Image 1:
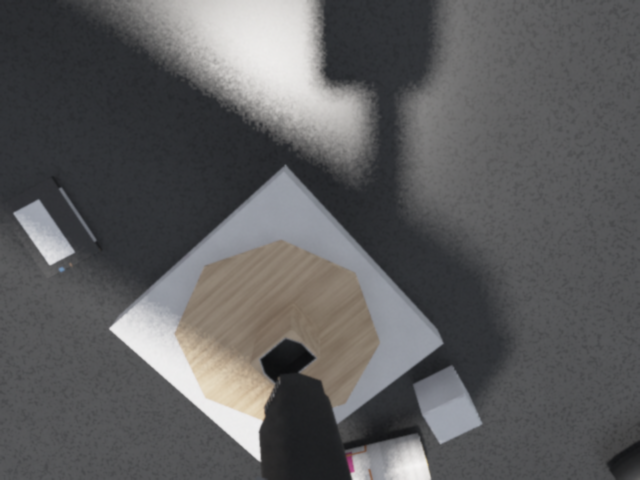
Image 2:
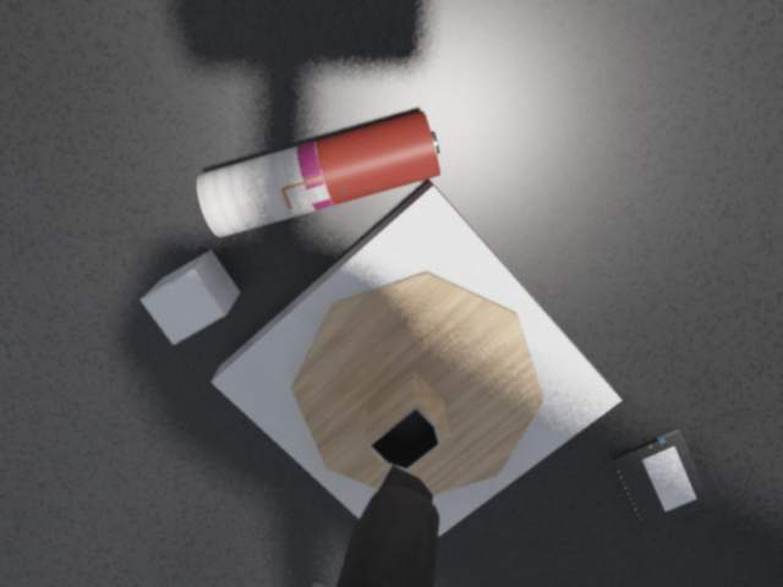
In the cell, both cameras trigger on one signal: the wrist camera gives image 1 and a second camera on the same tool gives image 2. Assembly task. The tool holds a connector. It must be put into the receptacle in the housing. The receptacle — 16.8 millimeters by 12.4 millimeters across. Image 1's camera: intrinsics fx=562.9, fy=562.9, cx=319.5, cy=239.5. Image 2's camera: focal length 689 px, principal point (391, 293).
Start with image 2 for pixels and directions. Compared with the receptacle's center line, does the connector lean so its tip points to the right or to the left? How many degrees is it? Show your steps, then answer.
Tip at (400, 501)
20 mm back along its center line: (389, 555)
If it were straight, that would be at (402, 557)
The difference has a component of 12.8 px to the left
At about 4.67 px/mm, that's 12.8 / 4.67 = 2.7 mm
Its back end leans asin(2.7 / 20) = 8° that way, so its tip points to the right
Answer: Right, 8°

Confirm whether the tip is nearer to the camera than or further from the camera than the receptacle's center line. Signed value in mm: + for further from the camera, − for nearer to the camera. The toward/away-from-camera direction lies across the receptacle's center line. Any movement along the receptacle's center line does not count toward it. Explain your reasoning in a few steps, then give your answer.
Image 2: tip at (400, 501), receptacle at (407, 442)
Image 1: tip at (290, 396), receptacle at (285, 361)
Let g be the gap along the axis, d the offset away from image 2's camera, and s the offset to the right in image 2
s ≈ -2.8 mm
In image 2 it looks 13.9 mm out along the axis: 0.51 g + 0.86 d + 0.01 s = 13.9
In image 1 it looks 10.0 mm out along the axis: 0.51 g - 0.85 d + 0.13 s = 10.0
Solving: g = 23.8 mm, d = 2.1 mm
Answer: +2.1

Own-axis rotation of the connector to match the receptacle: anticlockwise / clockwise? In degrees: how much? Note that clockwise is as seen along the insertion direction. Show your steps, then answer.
Across its tip, its midline runs from (377, 490) to (422, 512)
Matched to the receptacle, that would run from (383, 483) to (416, 518)
So it's rolled about 22° anticlockwise
Answer: Clockwise, 22°

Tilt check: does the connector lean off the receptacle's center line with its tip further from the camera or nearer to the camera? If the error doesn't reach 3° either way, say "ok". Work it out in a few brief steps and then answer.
Tip at (400, 501)
20 mm back along its center line: (389, 555)
If it were straight, that would be at (402, 557)
The difference has a component of 2.2 px nearer to the camera
At about 3.87 px/mm, that's 2.2 / 3.87 = 0.6 mm
Its back end leans asin(0.6 / 20) = 2° that way, so its tip points further from the camera
Answer: ok

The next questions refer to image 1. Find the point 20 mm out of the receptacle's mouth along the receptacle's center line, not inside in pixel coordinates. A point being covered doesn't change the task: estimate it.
(282, 395)

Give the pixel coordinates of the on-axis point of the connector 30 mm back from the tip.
(303, 469)

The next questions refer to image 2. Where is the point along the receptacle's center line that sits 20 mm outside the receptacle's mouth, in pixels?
(410, 484)

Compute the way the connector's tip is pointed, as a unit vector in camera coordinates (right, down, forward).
[0.13, -0.29, 0.95]

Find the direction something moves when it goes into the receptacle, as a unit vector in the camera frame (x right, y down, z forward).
[-0.01, -0.31, 0.95]

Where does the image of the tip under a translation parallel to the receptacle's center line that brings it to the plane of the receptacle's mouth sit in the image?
(398, 449)

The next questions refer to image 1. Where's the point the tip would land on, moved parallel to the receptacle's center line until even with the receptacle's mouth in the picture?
(293, 355)
